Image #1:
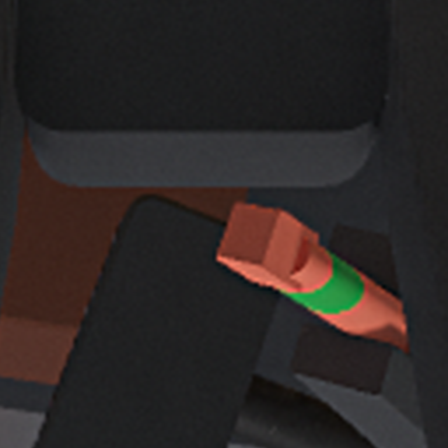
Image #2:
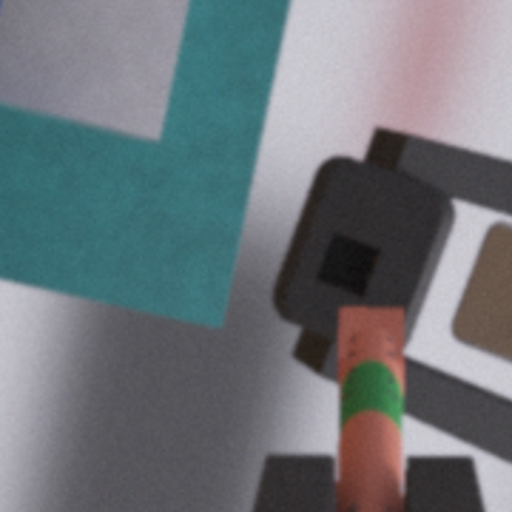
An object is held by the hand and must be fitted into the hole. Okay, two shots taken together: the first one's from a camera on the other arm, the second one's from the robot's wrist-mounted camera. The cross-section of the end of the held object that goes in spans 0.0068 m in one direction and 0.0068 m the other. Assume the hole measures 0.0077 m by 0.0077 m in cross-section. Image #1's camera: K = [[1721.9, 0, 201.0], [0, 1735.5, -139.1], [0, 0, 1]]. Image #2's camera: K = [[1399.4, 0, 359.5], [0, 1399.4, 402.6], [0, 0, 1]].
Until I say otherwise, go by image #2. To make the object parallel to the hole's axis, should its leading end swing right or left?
left

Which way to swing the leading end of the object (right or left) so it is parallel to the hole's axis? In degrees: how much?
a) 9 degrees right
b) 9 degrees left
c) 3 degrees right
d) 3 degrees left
d

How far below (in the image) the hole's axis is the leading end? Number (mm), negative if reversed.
4

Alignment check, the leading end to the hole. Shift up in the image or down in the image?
up

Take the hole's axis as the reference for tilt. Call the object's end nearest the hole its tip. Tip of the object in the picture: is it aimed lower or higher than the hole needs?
higher

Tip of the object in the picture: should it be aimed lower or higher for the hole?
lower

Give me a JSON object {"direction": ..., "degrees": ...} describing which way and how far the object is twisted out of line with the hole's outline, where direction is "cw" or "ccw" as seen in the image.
{"direction": "ccw", "degrees": 21}
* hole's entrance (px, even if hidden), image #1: (224, 36)
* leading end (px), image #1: (248, 233)
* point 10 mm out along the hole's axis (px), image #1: (223, 76)
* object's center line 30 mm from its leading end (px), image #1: (375, 318)
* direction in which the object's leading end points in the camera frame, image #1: [-0.55, -0.49, -0.68]
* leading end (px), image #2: (371, 331)
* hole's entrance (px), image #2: (348, 265)
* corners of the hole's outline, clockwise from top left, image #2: (333, 231), (381, 249), (363, 298), (315, 280)
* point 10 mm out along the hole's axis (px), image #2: (351, 269)
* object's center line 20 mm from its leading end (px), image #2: (369, 463)
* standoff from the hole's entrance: 60 mm
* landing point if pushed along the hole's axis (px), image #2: (349, 289)
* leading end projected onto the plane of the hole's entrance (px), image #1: (266, 52)

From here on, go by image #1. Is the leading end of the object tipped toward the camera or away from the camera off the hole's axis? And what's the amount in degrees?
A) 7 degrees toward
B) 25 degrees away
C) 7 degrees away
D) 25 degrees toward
C

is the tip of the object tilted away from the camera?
yes
